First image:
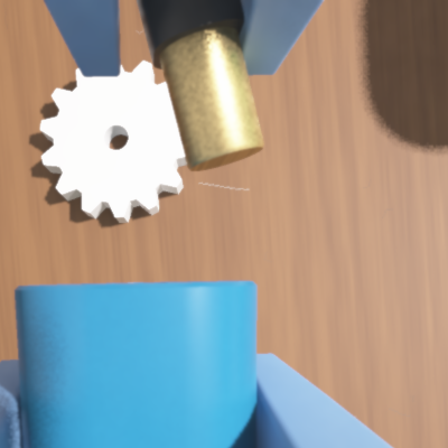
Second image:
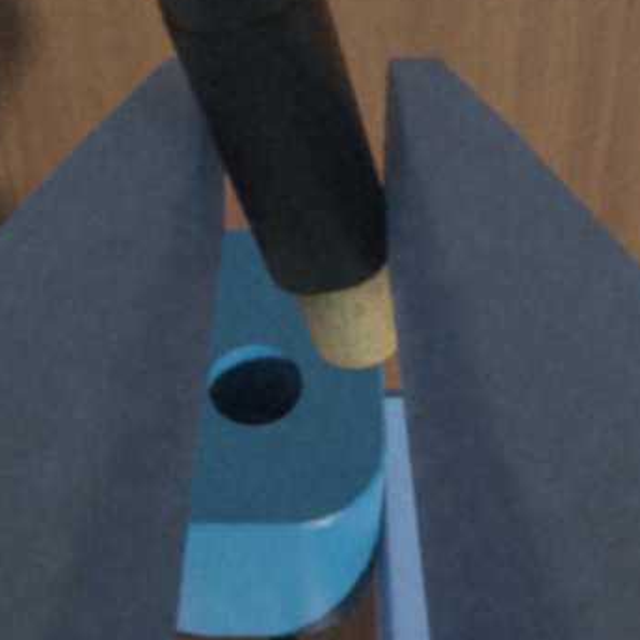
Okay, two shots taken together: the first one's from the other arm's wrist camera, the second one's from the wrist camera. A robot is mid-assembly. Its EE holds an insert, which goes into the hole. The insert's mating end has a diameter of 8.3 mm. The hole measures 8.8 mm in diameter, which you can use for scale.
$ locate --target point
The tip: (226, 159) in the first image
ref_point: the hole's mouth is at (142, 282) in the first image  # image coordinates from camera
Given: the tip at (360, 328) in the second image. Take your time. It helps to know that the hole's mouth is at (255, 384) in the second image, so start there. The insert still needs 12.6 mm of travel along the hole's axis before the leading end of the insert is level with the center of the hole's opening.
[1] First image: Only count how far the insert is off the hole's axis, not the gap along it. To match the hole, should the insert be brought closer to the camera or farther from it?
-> Farther
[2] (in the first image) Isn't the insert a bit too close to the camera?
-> Yes
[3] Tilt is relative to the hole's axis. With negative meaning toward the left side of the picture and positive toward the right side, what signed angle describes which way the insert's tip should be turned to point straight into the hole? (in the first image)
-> -14°
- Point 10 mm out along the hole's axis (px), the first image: (140, 190)
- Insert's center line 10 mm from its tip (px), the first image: (202, 61)
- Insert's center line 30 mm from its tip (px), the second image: (262, 51)
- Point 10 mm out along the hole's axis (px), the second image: (252, 317)
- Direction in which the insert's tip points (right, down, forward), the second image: [0.25, 0.71, 0.65]
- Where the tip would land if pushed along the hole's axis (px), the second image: (355, 413)
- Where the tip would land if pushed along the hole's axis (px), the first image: (226, 281)
